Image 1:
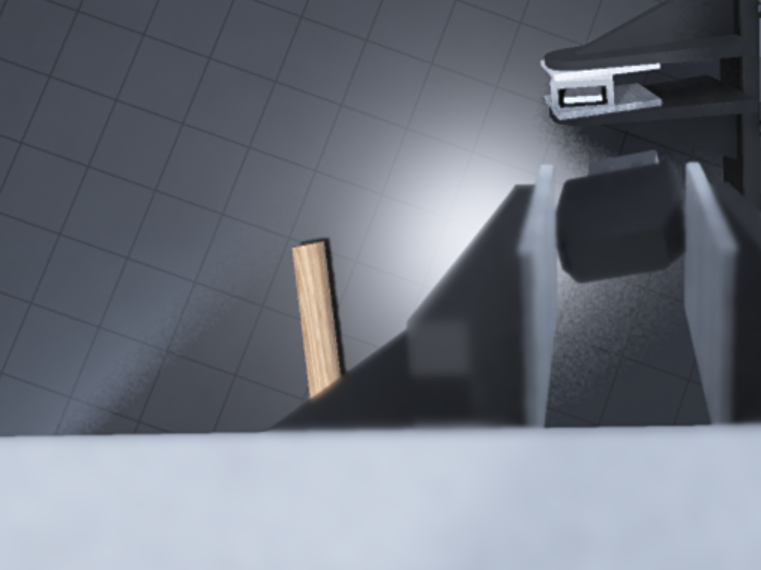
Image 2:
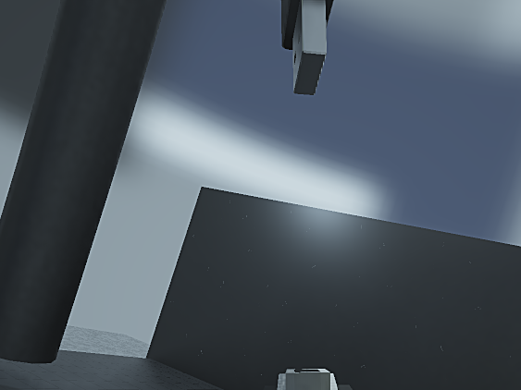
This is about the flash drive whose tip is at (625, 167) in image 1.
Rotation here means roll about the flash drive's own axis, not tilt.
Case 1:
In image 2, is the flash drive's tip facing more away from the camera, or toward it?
toward
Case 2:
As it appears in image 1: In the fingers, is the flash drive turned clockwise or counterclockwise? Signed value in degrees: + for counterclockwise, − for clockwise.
12
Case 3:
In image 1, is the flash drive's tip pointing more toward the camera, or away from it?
away
